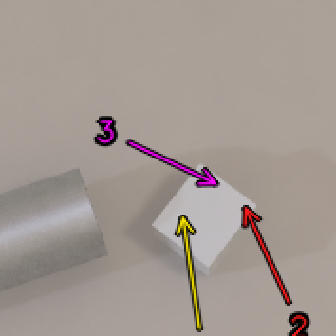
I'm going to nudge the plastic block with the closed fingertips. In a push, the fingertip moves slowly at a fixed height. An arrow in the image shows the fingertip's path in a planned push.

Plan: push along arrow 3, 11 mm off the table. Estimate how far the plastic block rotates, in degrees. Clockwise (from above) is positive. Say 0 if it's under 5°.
37

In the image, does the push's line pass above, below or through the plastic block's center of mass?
Above it

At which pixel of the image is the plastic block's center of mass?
(204, 220)

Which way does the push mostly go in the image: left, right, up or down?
right
